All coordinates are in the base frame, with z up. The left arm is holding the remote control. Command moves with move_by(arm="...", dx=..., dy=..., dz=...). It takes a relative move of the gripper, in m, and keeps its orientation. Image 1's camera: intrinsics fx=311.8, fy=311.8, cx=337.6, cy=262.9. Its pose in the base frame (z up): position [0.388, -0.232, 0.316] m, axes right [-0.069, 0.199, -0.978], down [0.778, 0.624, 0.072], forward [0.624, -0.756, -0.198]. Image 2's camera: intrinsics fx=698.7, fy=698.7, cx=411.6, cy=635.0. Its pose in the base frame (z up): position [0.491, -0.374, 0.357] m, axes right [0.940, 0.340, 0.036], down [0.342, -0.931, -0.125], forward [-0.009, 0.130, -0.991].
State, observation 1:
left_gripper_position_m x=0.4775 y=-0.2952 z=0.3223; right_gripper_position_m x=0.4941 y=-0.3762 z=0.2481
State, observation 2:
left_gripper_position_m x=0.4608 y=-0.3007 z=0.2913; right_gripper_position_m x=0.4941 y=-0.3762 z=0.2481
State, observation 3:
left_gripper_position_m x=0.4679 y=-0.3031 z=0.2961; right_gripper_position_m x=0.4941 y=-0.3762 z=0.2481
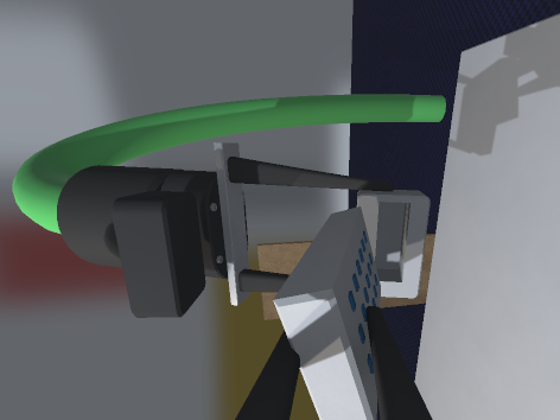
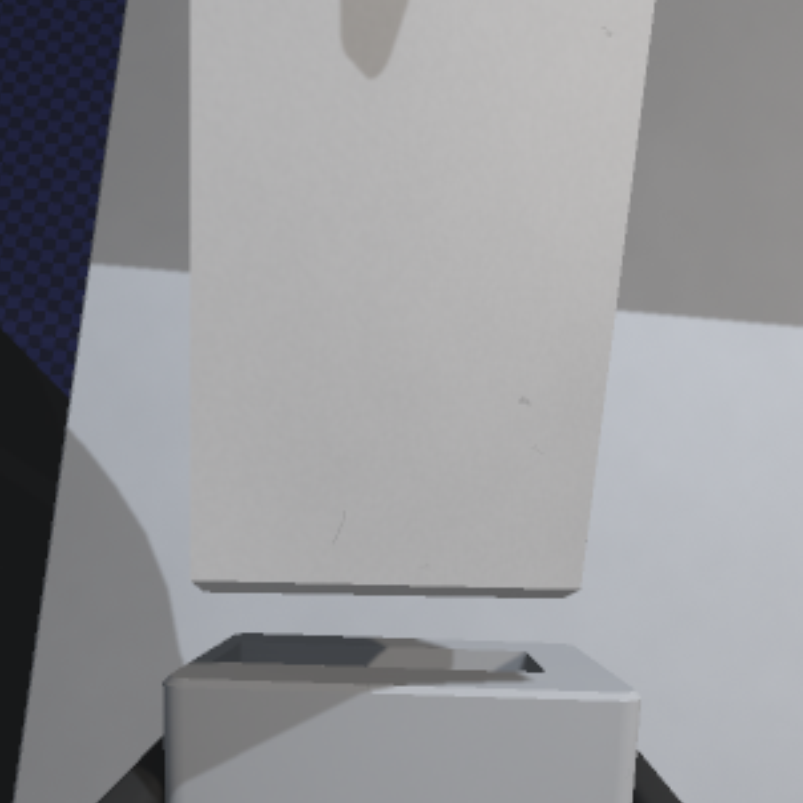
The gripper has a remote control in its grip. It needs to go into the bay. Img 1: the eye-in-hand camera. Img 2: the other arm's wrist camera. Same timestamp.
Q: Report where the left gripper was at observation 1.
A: x=0.4775 y=-0.2952 z=0.3223

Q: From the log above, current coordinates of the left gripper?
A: x=0.4679 y=-0.3031 z=0.2961
